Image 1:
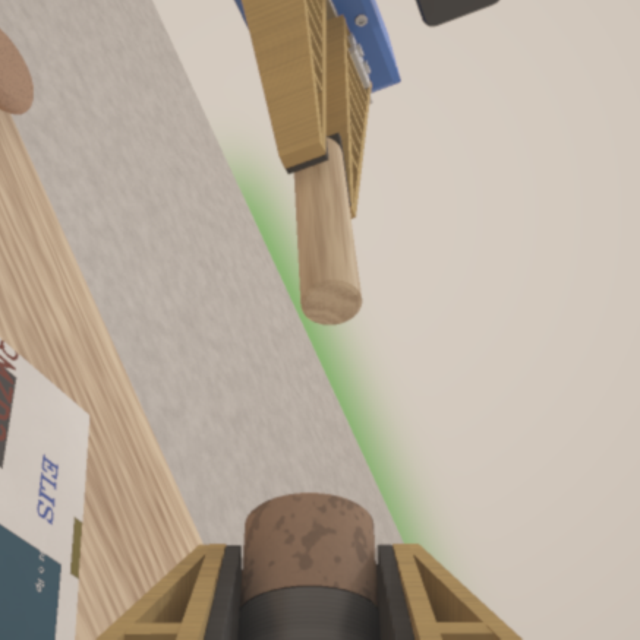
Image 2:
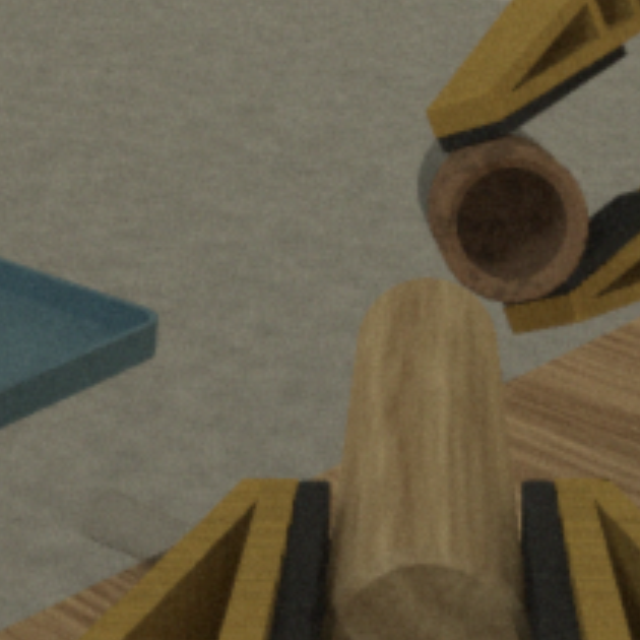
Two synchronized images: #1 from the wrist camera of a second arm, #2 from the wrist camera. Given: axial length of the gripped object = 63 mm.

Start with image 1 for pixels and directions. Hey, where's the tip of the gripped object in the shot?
(331, 305)

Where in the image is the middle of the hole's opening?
(309, 524)

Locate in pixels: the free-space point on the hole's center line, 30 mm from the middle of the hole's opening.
(309, 373)

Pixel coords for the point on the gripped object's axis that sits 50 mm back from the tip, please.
(319, 181)

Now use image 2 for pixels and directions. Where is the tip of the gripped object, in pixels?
(427, 345)

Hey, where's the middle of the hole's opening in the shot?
(513, 224)

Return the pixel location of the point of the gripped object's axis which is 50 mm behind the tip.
(425, 569)

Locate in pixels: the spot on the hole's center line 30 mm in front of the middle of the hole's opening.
(545, 268)

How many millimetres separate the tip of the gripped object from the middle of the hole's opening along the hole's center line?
60.6 mm

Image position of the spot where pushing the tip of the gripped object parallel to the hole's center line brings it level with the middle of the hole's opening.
(391, 236)

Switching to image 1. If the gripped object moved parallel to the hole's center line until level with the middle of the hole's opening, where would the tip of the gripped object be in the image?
(337, 568)

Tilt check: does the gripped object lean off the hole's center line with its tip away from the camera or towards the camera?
towards

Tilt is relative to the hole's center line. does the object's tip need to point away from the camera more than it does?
yes

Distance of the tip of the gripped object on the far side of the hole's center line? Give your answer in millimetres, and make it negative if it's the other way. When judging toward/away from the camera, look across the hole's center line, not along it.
+15.9

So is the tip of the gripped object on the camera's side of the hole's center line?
no

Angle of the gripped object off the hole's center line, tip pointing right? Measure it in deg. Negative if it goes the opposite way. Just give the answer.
+3

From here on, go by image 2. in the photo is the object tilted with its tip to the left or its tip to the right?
right

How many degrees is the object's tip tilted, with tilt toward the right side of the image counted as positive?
5°
